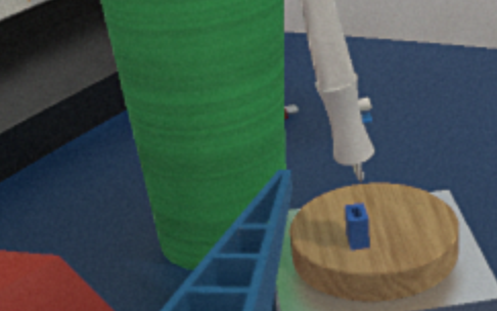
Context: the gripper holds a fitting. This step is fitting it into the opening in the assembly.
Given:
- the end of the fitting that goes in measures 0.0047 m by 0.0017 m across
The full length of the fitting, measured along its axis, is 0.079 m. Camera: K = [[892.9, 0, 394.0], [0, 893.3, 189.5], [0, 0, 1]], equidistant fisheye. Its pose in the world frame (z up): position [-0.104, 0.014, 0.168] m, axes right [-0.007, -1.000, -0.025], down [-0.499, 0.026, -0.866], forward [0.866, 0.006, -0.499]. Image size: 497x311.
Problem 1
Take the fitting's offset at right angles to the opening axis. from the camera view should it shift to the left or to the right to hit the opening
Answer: to the left

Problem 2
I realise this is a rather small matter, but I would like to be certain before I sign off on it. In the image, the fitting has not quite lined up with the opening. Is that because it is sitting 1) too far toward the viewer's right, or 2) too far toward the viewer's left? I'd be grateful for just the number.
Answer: 1

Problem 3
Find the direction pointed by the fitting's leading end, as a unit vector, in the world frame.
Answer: [-0.03, -0.17, -0.98]

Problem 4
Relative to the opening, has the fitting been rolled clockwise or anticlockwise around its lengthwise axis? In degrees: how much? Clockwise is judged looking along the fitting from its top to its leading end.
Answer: Unclear from this view: probably between 39.0 deg clockwise and 11.0 deg anticlockwise. I'd look again from closer, or from another side.

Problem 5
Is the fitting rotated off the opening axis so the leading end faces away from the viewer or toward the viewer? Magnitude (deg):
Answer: 2.3 deg toward

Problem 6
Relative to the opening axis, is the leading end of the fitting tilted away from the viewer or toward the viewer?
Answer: Toward

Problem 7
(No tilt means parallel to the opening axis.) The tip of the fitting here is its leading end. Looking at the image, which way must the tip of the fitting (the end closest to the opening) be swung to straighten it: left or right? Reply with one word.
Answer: left

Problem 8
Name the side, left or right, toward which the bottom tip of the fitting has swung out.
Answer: right
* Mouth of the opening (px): (356, 212)
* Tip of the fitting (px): (360, 180)
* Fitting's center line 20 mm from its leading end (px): (343, 108)
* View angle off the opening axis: 58.7 deg
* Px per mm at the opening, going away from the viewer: 2.0
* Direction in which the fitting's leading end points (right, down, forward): [0.20, 0.86, 0.46]
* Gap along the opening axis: 9 mm
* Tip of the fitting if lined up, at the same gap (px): (354, 181)
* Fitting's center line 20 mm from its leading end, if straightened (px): (356, 108)
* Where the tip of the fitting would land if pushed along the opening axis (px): (362, 210)
